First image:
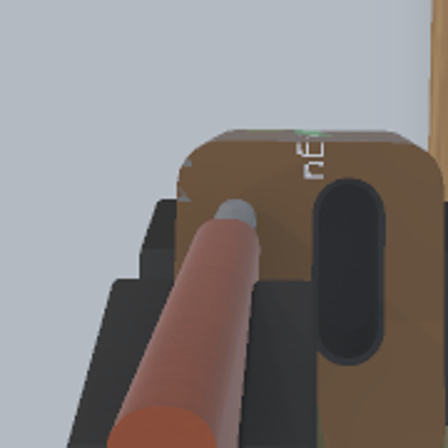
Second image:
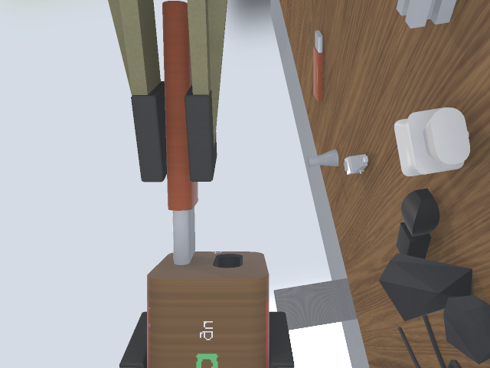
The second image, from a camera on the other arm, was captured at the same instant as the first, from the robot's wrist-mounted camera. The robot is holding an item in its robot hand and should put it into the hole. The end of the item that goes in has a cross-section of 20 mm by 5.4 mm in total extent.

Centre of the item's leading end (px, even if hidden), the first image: (235, 273)
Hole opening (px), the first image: (348, 271)
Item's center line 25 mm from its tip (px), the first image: (220, 328)
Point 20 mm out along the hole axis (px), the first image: (352, 295)
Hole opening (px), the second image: (228, 260)
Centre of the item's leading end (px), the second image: (185, 256)
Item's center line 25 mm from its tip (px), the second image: (183, 185)
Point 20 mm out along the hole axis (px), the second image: (228, 203)
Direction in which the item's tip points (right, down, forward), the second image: [0.01, 0.99, 0.11]
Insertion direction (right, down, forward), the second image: [0.00, 1.00, 0.01]
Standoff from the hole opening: 1.3 mm
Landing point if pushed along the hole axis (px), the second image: (185, 260)
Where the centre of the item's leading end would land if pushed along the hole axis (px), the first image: (235, 271)
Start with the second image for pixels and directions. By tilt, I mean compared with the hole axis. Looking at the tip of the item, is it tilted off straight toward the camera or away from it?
Away
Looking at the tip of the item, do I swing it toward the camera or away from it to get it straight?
Toward
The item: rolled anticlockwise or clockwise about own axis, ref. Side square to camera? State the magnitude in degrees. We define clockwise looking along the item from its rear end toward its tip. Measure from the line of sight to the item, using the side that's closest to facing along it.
9° clockwise
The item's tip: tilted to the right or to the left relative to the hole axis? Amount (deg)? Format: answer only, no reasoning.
1° right
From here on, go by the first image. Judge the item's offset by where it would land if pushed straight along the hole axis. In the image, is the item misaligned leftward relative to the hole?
Yes
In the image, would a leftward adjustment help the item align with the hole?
No
